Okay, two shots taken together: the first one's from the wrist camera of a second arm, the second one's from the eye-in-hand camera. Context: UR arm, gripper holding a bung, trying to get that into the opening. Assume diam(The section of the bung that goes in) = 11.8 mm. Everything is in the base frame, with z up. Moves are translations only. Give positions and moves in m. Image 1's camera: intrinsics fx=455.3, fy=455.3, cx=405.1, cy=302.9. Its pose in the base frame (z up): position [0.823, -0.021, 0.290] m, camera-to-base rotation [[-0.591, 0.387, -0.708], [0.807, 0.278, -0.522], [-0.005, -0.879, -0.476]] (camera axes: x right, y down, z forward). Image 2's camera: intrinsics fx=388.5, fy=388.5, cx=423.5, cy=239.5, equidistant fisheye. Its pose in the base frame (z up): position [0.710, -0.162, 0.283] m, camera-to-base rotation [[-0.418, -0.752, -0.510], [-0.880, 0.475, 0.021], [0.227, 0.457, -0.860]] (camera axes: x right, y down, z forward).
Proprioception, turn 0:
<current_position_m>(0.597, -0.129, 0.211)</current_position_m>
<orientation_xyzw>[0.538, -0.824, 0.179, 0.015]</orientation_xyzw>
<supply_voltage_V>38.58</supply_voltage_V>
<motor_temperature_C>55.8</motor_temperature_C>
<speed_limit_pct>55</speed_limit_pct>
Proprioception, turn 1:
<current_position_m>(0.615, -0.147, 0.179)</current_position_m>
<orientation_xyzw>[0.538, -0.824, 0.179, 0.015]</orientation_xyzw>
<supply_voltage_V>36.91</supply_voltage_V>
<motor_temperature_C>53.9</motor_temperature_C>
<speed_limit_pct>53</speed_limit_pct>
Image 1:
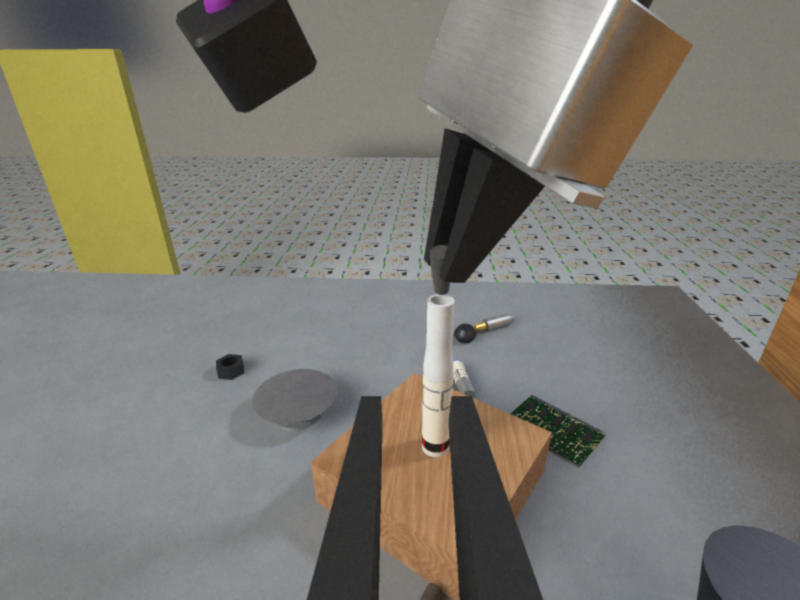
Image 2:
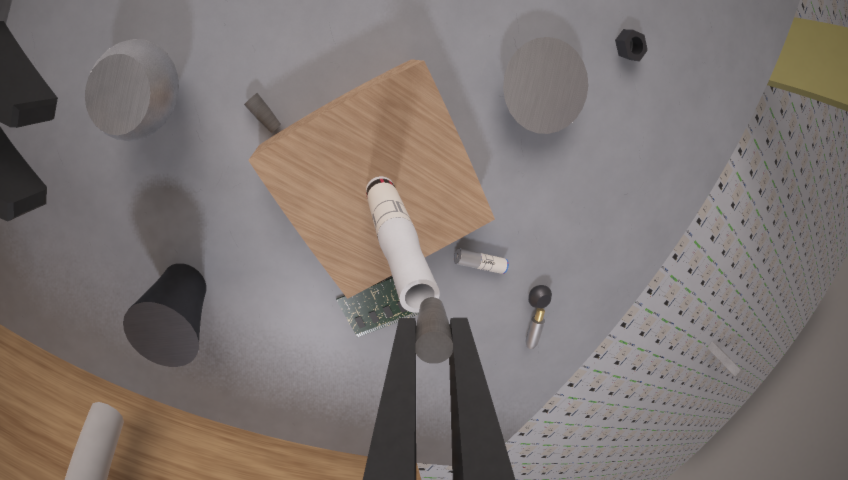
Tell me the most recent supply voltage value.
36.91 V
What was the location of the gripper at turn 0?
(0.597, -0.129, 0.211)
